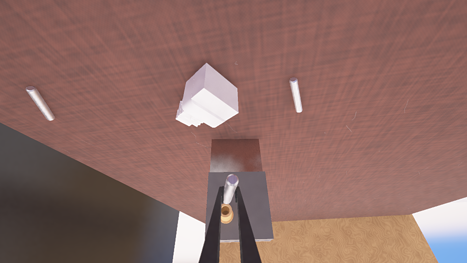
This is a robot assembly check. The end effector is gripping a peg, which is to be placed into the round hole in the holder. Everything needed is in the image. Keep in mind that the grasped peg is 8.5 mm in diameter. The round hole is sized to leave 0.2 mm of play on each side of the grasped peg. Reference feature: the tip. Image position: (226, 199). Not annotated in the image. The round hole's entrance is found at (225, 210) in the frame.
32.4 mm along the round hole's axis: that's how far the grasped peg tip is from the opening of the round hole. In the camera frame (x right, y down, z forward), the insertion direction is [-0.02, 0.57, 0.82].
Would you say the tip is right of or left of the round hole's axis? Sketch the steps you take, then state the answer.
Tip at (226, 199), round hole at (225, 210)
Gap along the axis ≈ 32.4 mm
Pushed straight in, it lands at (227, 207)
Its miss has a component of 1.7 px right
Scale that way ≈ 0.93 px/mm
Offset = 1.7 / 0.93 = 1.8 mm
So: Right
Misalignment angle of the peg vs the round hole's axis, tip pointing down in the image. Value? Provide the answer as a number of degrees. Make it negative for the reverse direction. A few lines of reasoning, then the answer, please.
Tip at (226, 199)
50 mm back along its center line: (231, 182)
If it were straight, that would be at (225, 180)
The difference has a component of 1.4 px down in the image
At about 1.38 px/mm, that's 1.4 / 1.38 = 1.0 mm
Its back end leans asin(1.0 / 50) = 1° that way, so its tip points up in the image
So: -1
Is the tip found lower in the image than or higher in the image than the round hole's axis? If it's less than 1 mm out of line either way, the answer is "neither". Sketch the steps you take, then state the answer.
Tip at (226, 199), round hole at (225, 210)
Gap along the axis ≈ 32.4 mm
Pushed straight in, it lands at (227, 207)
Its miss has a component of 2.6 px up in the image
Scale that way ≈ 0.99 px/mm
Offset = 2.6 / 0.99 = 2.6 mm
So: Higher
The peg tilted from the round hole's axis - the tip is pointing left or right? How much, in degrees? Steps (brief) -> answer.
Tip at (226, 199)
50 mm back along its center line: (231, 182)
If it were straight, that would be at (225, 180)
The difference has a component of 6.2 px right
At about 1.41 px/mm, that's 6.2 / 1.41 = 4.4 mm
Its back end leans asin(4.4 / 50) = 5° that way, so its tip points left
So: Left, 5°
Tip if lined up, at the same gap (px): (224, 202)
